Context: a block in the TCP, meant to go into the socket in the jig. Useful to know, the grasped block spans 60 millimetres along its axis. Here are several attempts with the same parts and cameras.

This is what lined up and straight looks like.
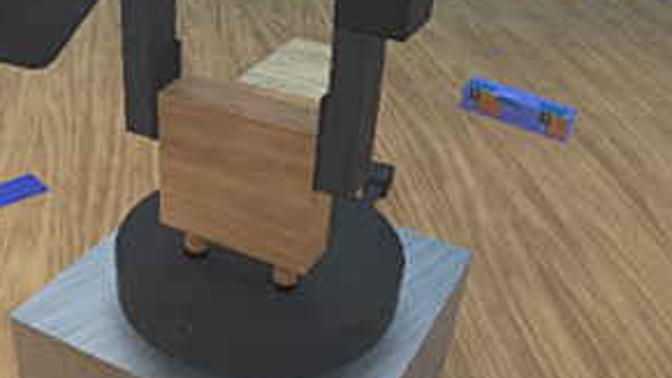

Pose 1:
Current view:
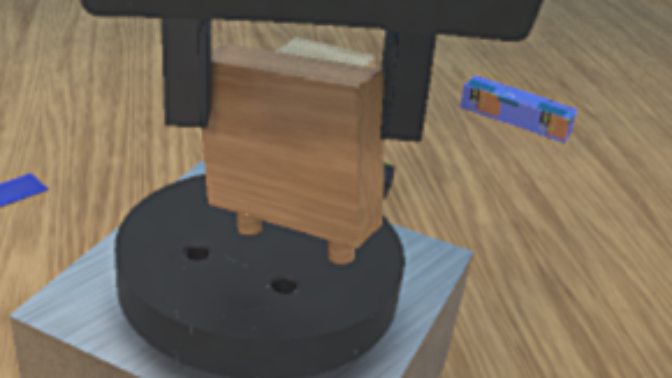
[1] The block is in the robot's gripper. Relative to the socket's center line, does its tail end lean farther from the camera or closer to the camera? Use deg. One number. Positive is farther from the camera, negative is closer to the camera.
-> 3
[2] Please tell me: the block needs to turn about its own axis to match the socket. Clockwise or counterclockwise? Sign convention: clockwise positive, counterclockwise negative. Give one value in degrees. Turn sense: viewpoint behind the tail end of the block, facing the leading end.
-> -6
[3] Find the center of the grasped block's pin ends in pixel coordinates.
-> (294, 243)

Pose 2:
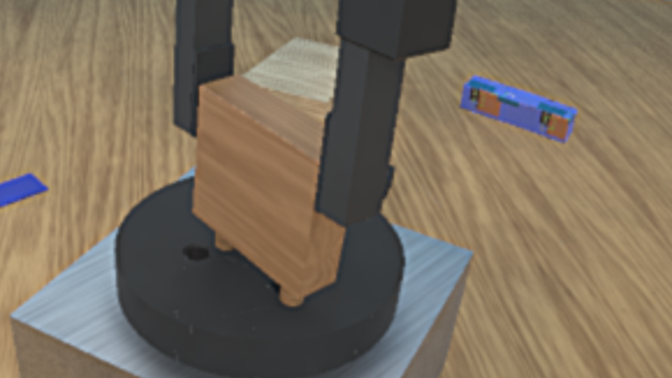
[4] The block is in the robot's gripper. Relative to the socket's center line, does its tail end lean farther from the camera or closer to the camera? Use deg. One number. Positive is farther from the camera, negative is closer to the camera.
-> -2
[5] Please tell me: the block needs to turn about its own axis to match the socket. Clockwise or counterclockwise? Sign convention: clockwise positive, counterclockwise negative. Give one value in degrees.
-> -21
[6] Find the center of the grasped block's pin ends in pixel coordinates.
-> (257, 271)

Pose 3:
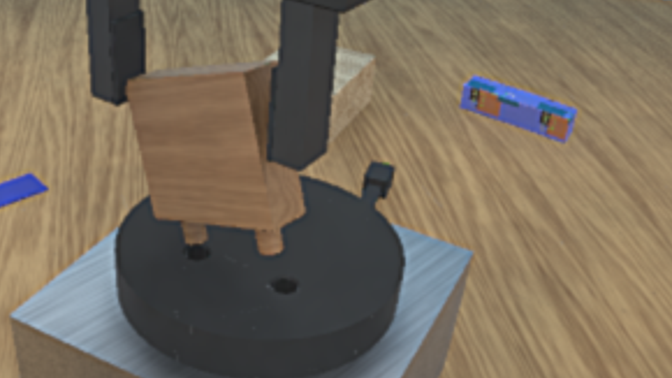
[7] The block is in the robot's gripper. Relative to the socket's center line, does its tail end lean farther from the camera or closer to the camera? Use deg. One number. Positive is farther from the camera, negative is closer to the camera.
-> 16
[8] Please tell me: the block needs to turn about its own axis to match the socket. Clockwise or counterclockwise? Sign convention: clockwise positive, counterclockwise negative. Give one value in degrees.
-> -11
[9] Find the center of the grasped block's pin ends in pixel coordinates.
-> (232, 246)

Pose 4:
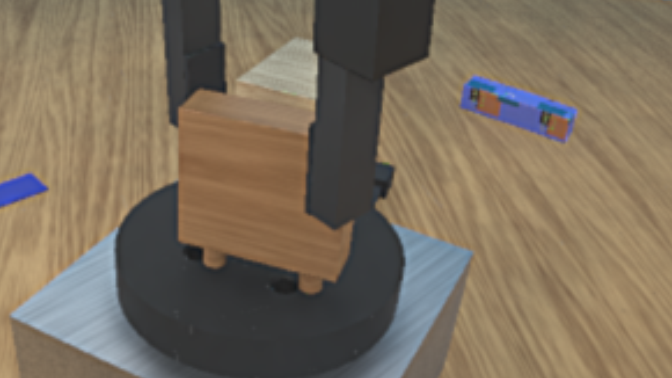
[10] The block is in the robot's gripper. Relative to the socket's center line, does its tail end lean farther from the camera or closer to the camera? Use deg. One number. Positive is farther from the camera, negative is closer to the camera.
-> 0
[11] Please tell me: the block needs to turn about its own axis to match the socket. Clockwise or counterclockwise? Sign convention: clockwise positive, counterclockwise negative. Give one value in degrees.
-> 9
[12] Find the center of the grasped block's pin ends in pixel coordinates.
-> (261, 274)

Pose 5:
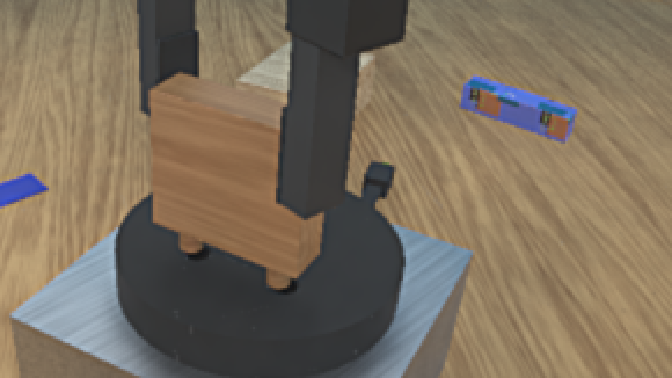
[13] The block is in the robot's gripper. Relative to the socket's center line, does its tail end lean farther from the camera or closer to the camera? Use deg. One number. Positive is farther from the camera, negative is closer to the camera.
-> -1
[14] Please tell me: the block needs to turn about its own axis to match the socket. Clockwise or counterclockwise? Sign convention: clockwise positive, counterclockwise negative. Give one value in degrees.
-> -2
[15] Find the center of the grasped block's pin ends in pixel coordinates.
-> (233, 264)

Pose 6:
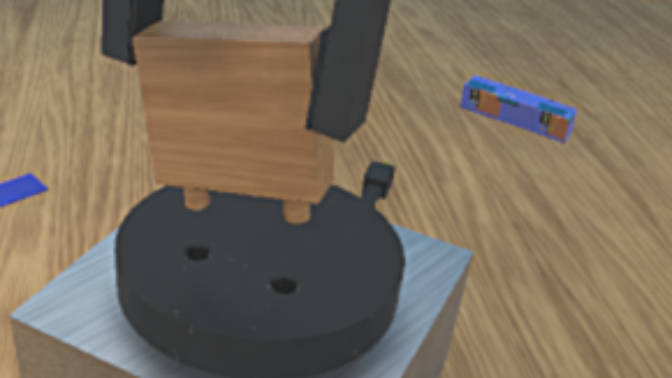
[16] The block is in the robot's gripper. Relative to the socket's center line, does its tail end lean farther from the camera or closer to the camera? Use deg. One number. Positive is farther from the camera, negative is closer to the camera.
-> 3
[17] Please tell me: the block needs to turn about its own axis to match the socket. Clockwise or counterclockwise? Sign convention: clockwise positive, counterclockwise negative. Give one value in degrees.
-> 7
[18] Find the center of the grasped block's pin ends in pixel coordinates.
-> (246, 211)

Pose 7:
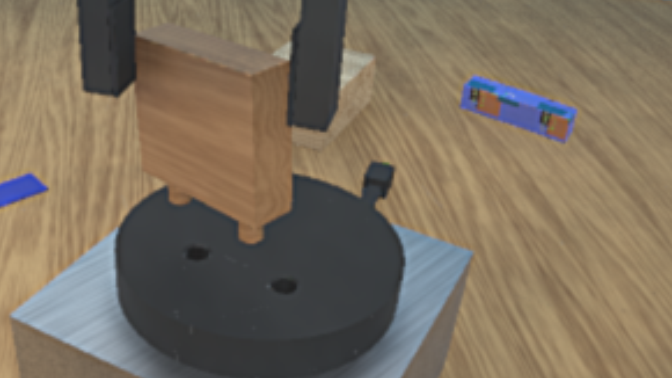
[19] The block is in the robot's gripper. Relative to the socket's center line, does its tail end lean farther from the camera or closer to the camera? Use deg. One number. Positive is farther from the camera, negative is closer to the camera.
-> 2
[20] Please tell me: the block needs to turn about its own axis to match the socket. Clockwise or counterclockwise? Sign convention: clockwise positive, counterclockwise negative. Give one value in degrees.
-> -17
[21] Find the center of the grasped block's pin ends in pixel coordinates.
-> (214, 217)
